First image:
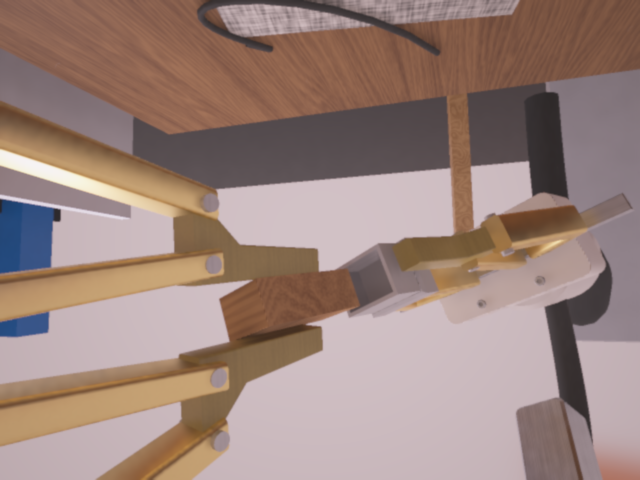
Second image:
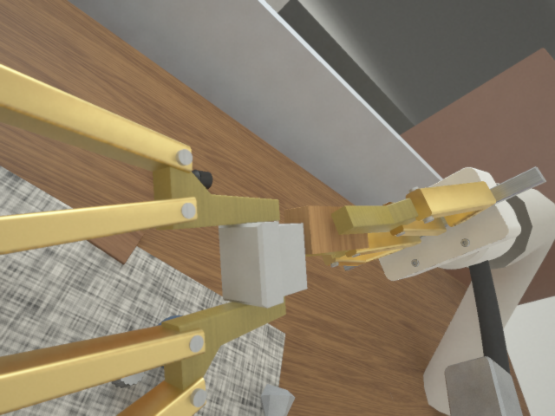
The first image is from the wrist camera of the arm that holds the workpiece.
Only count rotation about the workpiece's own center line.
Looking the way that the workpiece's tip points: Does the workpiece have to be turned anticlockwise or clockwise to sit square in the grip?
clockwise
